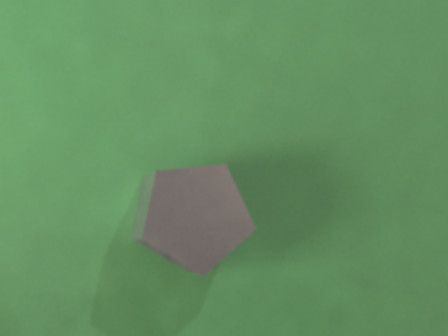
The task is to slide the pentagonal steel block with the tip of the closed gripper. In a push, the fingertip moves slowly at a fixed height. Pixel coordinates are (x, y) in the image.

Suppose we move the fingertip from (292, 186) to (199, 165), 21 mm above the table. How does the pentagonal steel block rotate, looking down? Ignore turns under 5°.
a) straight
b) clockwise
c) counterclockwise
c
